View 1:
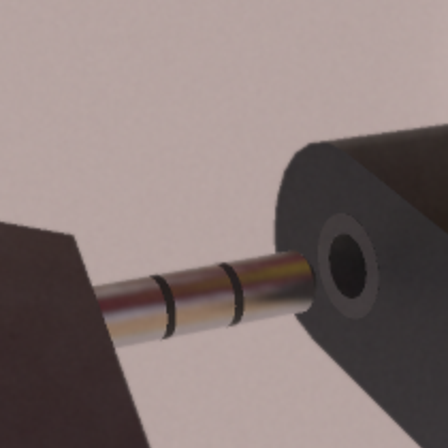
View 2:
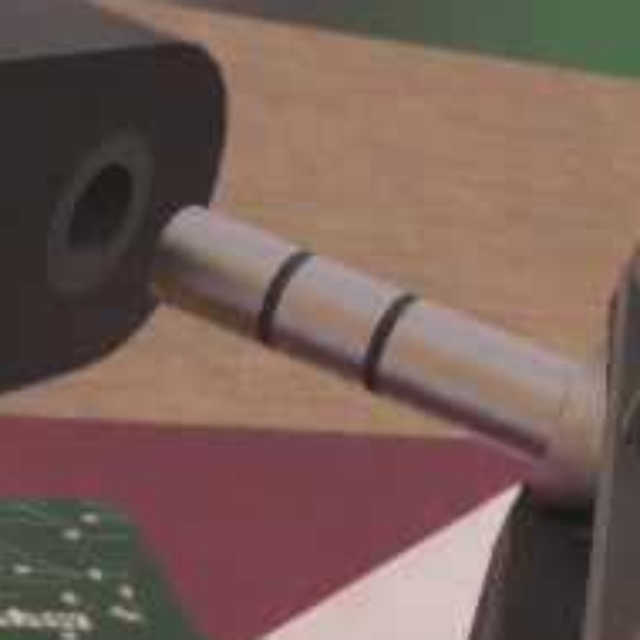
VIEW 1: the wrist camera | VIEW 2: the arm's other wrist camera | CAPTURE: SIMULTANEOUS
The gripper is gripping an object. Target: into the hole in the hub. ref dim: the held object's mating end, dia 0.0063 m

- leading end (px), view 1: (305, 279)
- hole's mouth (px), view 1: (347, 266)
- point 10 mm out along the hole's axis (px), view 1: (264, 280)
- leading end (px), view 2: (165, 248)
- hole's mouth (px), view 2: (99, 213)
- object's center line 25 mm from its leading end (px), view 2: (512, 394)
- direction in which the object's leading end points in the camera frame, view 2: [-0.89, -0.30, 0.34]
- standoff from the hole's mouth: 0.58 cm
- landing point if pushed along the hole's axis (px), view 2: (90, 215)
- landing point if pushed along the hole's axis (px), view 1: (353, 271)
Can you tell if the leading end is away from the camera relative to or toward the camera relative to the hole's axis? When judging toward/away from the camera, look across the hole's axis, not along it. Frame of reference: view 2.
toward
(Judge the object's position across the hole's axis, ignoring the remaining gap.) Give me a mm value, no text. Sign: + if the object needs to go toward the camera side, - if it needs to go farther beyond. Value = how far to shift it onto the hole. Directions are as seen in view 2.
-1.0
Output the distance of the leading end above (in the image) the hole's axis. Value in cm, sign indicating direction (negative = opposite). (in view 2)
-0.03
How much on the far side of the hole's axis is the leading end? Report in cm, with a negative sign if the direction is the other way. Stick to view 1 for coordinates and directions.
-0.08
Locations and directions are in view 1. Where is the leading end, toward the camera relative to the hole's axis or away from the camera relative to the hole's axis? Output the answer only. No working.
toward
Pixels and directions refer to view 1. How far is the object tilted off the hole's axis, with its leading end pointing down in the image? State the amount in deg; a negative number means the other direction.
-1
